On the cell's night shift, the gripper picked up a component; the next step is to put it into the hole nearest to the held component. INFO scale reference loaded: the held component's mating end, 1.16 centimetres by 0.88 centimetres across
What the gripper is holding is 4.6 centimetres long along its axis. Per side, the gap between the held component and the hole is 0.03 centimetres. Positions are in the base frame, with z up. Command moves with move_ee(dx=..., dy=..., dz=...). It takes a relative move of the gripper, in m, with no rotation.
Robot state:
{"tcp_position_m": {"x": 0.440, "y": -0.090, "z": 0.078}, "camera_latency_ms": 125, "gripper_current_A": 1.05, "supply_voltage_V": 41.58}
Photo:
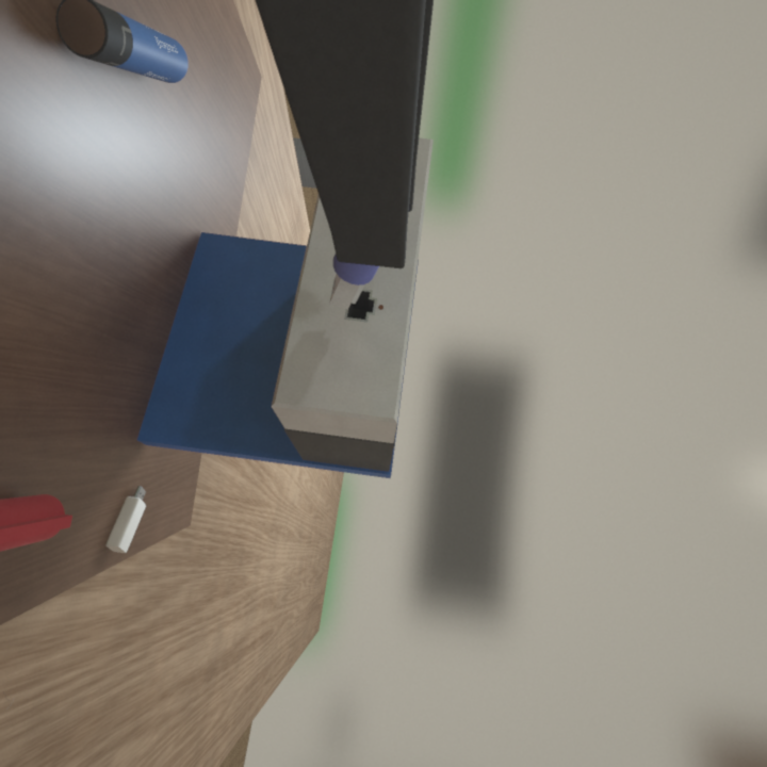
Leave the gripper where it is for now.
move_ee(dx=0.000, dy=0.000, dz=0.000)
